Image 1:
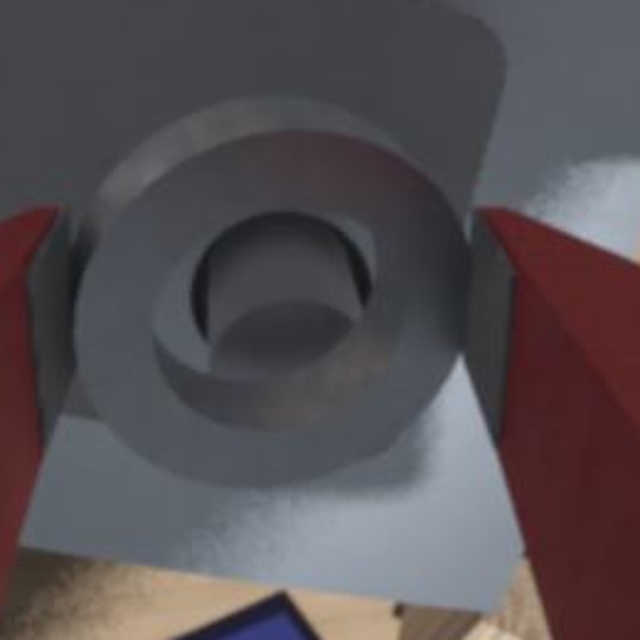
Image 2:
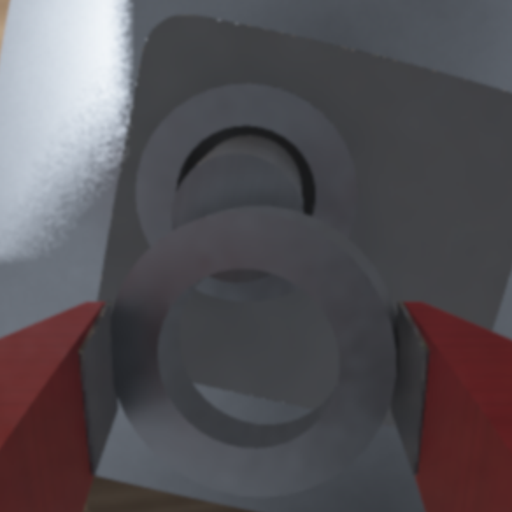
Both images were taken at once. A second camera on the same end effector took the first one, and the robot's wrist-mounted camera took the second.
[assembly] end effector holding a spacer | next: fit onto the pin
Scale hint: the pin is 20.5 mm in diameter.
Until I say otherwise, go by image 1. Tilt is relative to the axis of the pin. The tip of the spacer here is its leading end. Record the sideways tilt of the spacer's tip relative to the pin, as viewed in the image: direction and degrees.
Left, 9°
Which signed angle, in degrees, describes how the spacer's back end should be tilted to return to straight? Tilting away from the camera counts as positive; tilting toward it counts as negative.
-6°
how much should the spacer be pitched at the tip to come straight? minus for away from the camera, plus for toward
-6°
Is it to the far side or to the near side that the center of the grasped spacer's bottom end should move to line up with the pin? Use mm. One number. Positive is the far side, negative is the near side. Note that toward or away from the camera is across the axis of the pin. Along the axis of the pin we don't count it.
17
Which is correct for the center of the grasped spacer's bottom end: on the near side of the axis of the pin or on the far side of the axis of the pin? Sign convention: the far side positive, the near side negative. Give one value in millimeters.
-17
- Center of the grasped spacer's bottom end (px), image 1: [260, 278]
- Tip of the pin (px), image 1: [292, 377]
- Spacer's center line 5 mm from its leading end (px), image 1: [270, 301]
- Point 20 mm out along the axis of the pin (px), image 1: [305, 466]
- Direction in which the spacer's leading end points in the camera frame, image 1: [-0.22, -0.45, 0.87]
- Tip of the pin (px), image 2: [236, 218]
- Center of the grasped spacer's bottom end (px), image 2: [261, 343]
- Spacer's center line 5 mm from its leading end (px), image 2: [254, 351]
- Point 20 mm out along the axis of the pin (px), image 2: [226, 247]
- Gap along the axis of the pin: 9 mm
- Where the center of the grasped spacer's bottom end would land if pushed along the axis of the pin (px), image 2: [263, 323]
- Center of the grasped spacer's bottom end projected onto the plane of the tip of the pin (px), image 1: [257, 246]
